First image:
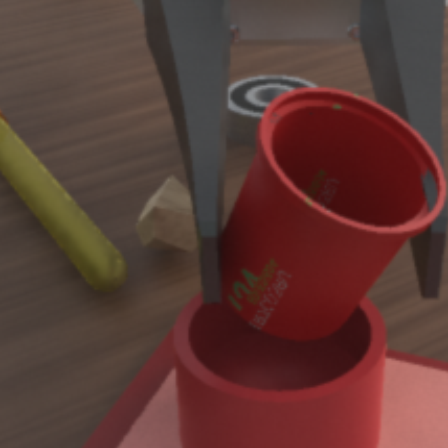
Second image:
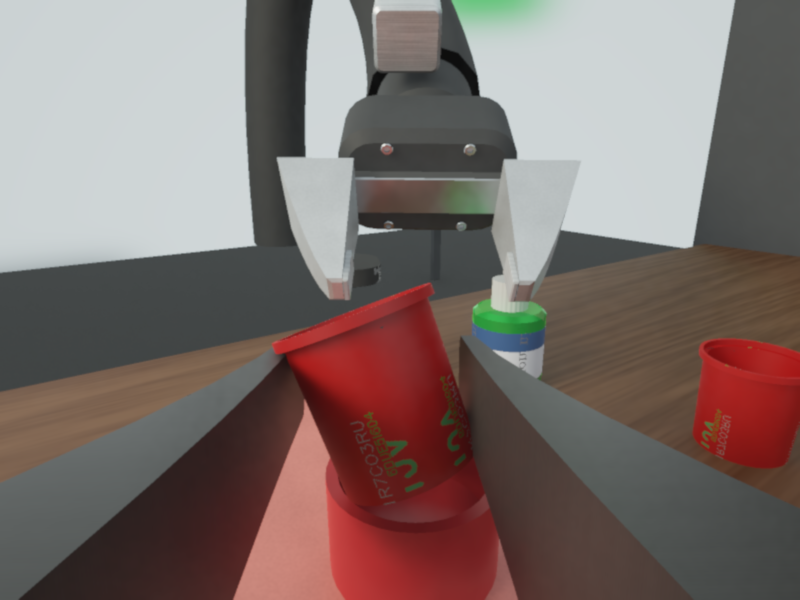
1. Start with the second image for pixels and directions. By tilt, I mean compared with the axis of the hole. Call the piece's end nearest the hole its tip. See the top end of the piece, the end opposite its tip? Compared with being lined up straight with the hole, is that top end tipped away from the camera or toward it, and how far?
Away from the camera, 14 degrees.

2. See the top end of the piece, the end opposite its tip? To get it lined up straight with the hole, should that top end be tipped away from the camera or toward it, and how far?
Toward the camera, 14 degrees.

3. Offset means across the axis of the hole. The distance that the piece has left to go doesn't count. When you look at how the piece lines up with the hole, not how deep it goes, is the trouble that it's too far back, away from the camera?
No

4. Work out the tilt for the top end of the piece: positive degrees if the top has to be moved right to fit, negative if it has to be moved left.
+21°

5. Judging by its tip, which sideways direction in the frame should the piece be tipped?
Left
